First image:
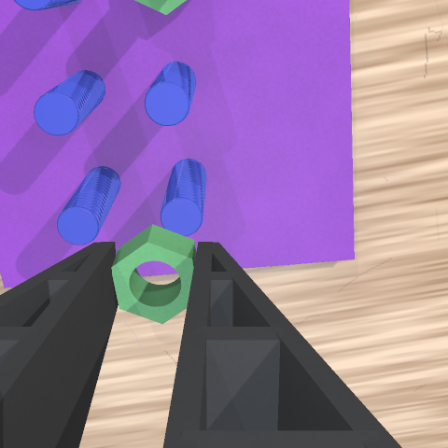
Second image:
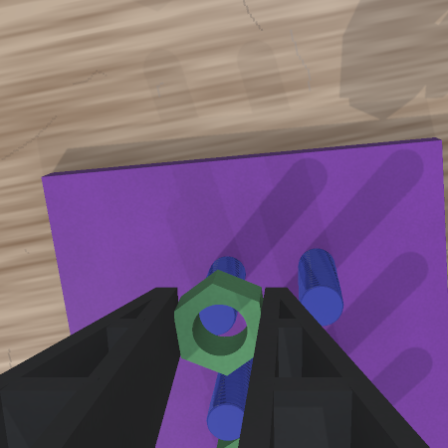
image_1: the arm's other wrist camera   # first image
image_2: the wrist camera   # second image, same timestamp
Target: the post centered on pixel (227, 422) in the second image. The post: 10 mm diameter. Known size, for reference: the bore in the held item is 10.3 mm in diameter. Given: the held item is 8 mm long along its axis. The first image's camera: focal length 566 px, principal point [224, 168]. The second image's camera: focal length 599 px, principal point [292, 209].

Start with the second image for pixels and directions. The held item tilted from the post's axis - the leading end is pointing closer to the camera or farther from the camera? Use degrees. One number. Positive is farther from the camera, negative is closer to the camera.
0.0

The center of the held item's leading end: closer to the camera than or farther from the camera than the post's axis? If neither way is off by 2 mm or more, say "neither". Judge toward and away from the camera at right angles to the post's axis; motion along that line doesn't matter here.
Closer

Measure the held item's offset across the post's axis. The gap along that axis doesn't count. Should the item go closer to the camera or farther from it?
Farther
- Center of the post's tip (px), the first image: [166, 104]
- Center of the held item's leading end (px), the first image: [159, 263]
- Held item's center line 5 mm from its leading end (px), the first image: [157, 275]
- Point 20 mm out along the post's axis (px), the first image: [155, 128]
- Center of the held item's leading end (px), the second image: [224, 312]
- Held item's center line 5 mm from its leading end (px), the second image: [222, 322]
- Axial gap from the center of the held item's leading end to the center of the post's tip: 11.4 mm
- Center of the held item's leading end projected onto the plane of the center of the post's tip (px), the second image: [230, 292]
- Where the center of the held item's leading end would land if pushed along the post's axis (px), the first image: [165, 239]
